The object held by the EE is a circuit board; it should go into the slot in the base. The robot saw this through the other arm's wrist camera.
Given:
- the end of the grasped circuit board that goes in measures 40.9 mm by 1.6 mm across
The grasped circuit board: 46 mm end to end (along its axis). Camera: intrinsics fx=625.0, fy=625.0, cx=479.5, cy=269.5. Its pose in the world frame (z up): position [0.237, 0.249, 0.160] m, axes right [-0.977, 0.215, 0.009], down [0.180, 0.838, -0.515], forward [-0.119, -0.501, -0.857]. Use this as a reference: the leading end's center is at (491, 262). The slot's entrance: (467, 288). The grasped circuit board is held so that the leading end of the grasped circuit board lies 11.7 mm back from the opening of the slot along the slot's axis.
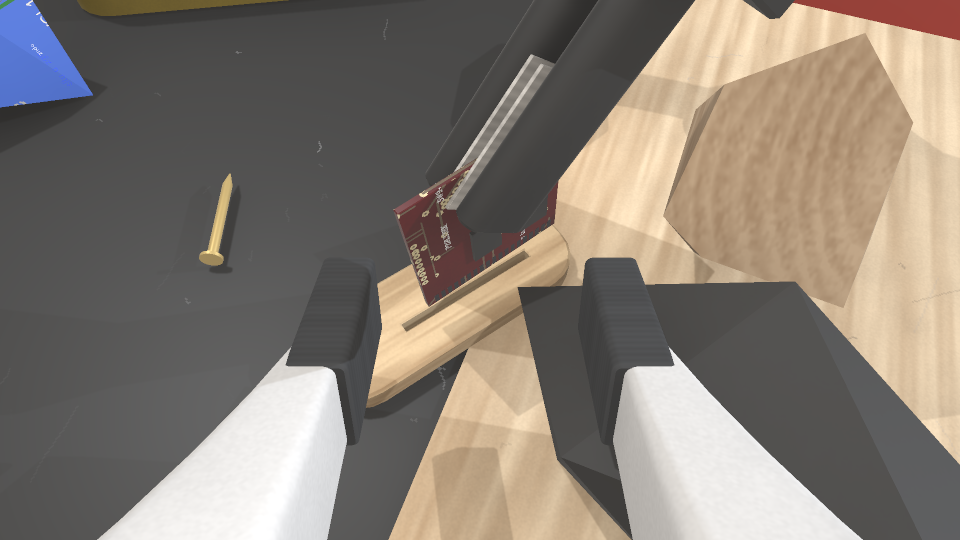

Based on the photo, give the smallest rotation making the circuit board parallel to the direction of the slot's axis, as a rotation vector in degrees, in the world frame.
[4, -5, 0]
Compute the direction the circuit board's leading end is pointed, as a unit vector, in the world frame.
[-0.08, -0.07, -0.99]
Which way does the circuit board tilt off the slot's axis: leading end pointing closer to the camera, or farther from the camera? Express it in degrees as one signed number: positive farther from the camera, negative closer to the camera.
5.1
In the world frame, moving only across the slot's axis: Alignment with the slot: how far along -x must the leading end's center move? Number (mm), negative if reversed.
-7
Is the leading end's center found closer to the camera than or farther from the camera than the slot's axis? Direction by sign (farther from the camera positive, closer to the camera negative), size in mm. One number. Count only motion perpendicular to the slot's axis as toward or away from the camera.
2
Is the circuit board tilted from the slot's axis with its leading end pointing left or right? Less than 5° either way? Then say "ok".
ok
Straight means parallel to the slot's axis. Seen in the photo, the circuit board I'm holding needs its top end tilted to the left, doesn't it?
No
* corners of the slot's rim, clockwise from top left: (401, 324), (524, 249), (529, 255), (406, 331)
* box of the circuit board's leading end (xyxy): [426, 220, 553, 306]
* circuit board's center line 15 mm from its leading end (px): (488, 234)
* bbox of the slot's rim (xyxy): [401, 249, 529, 331]
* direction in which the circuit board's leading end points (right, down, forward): [0.06, 0.44, 0.90]
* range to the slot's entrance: 17.5 cm
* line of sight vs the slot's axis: 29.3°
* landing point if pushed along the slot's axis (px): (490, 284)
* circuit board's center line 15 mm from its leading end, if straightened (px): (493, 230)
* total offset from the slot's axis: 7 mm
